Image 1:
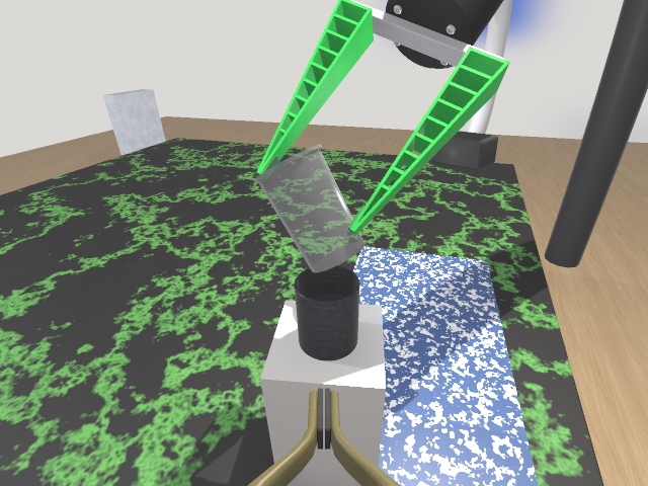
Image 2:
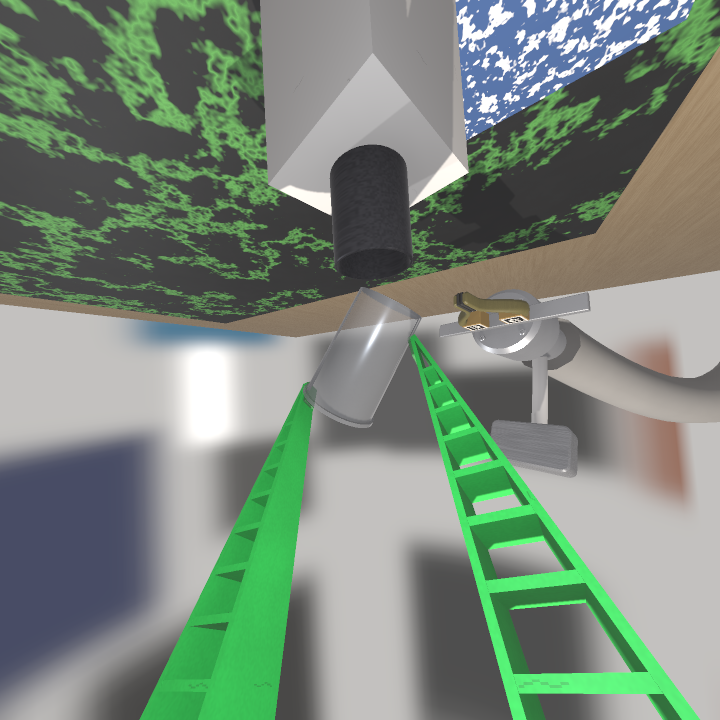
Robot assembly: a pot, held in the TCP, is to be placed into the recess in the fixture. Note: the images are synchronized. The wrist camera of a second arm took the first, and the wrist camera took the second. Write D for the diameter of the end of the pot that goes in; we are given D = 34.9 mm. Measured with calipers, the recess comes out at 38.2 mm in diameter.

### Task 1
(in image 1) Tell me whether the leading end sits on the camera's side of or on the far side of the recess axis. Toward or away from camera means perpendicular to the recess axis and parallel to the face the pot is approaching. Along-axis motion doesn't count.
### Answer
Camera's side
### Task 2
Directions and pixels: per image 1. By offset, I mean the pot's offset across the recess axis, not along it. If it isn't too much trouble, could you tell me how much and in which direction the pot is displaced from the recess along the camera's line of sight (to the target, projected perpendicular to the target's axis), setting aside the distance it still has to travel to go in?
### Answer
4.1 mm toward the camera
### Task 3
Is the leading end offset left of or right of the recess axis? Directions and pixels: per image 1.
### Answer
Right
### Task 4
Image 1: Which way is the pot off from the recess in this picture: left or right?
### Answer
right
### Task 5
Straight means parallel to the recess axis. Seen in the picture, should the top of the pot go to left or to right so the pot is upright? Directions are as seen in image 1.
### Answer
right
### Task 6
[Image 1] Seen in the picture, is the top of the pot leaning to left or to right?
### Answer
left
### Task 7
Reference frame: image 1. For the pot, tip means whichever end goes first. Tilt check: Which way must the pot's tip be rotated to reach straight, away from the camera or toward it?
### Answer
The tip must be rotated 18.1° away from the camera.
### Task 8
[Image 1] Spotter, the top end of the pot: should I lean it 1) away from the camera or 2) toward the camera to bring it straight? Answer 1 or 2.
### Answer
2
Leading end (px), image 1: (338, 256)
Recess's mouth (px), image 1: (326, 281)
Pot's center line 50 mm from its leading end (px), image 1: (296, 180)
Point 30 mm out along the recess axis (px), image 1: (326, 240)
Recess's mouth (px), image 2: (373, 266)
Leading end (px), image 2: (391, 303)
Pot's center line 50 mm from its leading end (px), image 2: (347, 387)
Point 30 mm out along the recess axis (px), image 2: (377, 322)
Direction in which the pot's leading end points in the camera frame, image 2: [0.45, -0.88, -0.14]
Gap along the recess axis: 20.9 mm
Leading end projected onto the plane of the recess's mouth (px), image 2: (388, 263)
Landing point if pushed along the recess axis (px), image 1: (338, 285)
